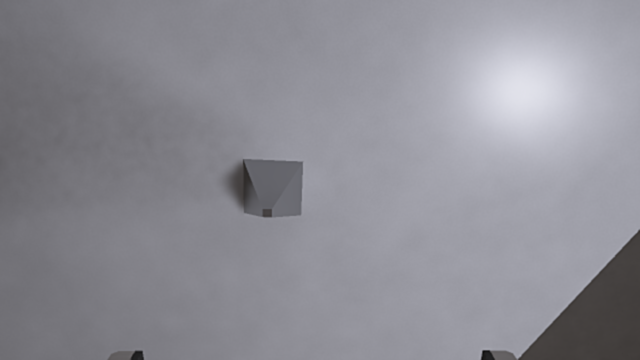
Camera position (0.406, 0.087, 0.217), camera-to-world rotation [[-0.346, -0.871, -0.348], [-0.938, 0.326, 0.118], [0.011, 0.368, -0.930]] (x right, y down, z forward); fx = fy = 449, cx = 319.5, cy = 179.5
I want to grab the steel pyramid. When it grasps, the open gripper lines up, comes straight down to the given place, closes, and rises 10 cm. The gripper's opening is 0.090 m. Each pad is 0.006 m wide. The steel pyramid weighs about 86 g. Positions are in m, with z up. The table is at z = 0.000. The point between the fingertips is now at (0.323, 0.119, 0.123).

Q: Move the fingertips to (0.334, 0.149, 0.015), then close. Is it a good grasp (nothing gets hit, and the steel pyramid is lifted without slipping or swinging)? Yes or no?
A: Yes

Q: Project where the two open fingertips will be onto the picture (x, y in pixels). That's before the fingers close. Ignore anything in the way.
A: (156, 197) and (340, 198)

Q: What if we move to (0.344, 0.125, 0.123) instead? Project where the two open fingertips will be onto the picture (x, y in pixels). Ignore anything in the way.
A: (84, 305) and (439, 305)

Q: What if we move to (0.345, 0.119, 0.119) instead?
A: (110, 288) and (457, 288)
